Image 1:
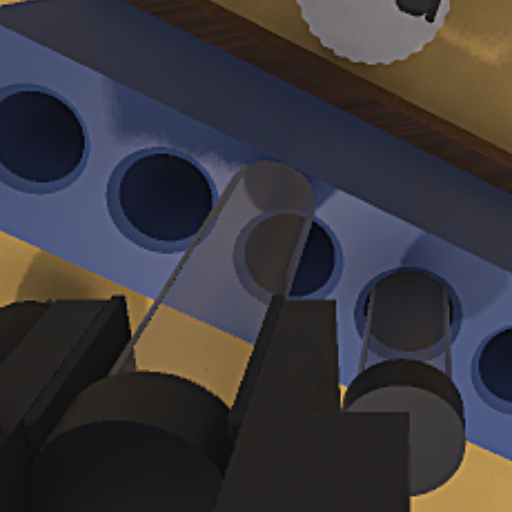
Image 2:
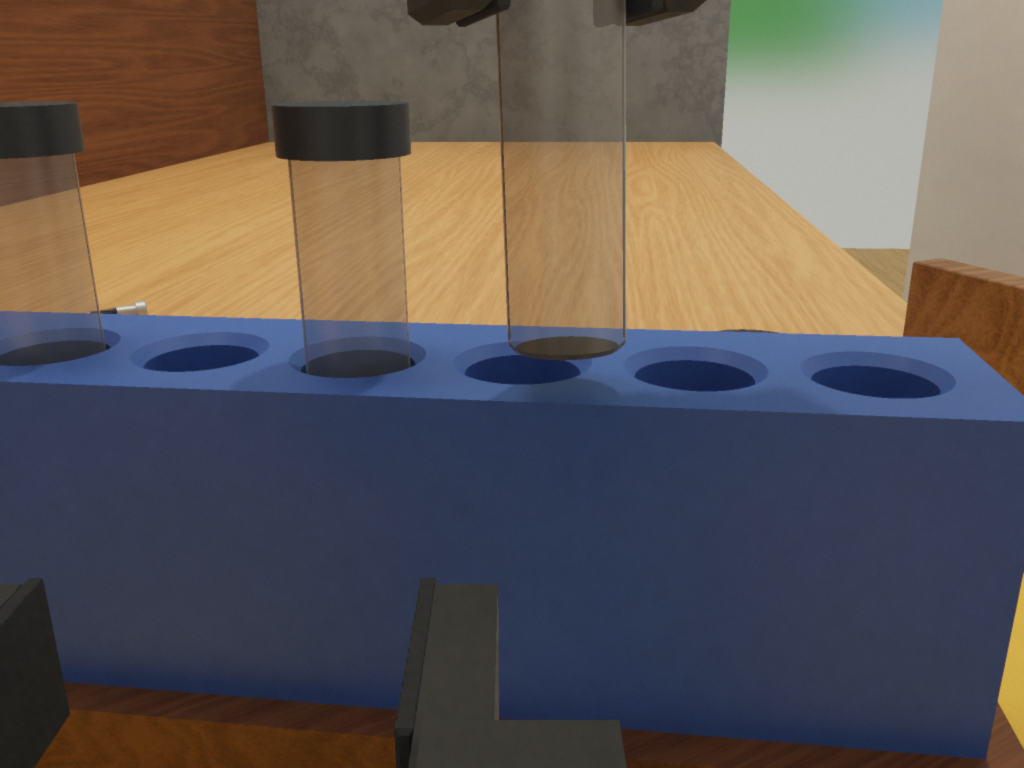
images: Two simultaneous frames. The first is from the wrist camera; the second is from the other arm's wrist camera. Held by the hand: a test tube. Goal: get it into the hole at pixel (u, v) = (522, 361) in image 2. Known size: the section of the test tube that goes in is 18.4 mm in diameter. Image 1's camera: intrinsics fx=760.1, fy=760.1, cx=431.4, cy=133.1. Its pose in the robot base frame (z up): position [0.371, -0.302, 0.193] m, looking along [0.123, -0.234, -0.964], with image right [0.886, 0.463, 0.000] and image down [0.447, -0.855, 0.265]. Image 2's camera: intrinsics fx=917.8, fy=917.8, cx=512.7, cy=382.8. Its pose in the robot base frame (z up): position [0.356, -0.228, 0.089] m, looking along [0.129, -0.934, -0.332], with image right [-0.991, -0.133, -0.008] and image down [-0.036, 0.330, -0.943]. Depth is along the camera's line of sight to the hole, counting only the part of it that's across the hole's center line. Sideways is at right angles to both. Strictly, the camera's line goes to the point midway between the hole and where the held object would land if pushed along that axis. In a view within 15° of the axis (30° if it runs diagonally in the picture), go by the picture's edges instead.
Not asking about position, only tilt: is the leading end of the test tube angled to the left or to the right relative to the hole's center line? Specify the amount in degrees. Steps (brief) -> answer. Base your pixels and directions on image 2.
Leading end at (566, 347)
30 mm back along its center line: (562, 148)
If it were straight, that would be at (569, 149)
The difference has a component of 5.9 px to the left
At about 6.86 px/mm, that's 5.9 / 6.86 = 0.9 mm
Its tail end leans asin(0.9 / 30) = 2° that way, so its leading end points to the right
Answer: right, 2°

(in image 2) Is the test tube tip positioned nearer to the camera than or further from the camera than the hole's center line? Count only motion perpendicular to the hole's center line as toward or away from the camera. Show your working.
Image 2: leading end at (566, 347), hole at (522, 361)
Image 1: leading end at (271, 200), hole at (288, 260)
Let g be the gap along the axis, d the offset away from image 2's camera, and s the offset to the right in image 2
s ≈ 7.3 mm
In image 2 it looks 2.1 mm out along the axis: 0.95 g + 0.31 d - 0.01 s = 2.1
In image 1 it looks -9.7 mm out along the axis: 0.45 g + 0.89 d + 0.03 s = -9.7
Solving: g = 7.1 mm, d = -14.7 mm
Answer: nearer

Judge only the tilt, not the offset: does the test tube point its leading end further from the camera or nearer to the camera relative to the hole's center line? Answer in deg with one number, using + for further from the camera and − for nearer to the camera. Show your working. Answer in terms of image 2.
Leading end at (566, 347)
30 mm back along its center line: (562, 148)
If it were straight, that would be at (569, 149)
The difference has a component of 1.4 px further from the camera
At about 0.65 px/mm, that's 1.4 / 0.65 = 2.2 mm
Its tail end leans asin(2.2 / 30) = 4° that way, so its leading end points nearer to the camera
Answer: -4

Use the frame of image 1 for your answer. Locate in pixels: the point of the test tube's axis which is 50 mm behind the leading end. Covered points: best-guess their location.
(201, 349)

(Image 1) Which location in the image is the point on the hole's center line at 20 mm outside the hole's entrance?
(269, 304)

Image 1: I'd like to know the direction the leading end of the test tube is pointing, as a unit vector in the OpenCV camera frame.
[0.00, -0.34, 0.94]

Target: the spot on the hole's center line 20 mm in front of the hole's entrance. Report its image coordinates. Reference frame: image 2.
(521, 247)

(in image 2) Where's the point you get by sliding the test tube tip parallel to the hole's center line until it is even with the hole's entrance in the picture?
(566, 390)

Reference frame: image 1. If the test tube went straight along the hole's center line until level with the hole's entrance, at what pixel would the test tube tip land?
(278, 189)

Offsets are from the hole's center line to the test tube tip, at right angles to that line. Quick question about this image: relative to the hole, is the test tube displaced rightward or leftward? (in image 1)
It's displaced leftward.

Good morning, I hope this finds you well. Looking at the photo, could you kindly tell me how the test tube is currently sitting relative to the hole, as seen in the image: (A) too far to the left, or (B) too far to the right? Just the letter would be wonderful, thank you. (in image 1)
A
